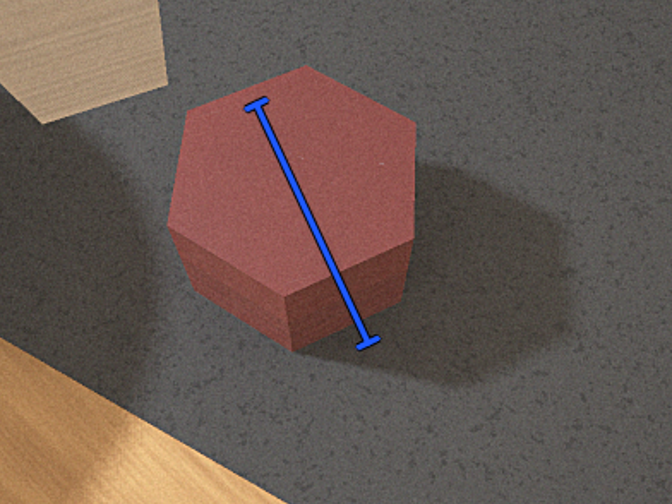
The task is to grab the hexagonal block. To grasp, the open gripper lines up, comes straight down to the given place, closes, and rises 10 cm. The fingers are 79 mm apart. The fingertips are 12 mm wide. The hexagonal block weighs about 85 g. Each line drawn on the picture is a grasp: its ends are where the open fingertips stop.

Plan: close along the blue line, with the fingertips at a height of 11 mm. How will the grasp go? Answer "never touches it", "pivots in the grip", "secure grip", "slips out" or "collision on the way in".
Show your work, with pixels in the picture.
Open fingertips: [256, 104] and [368, 342]
Way in: clear.
The fingers overlap it by 23 mm from their tips.
Width at the pads: 56 mm
Once gripped, the pads press on it head-on.
Weight: about 85 g
Center of mass: [299, 210], 3 mm horizontally from the middle of where it's gripped
The pads can hold that.
Answer: secure grip
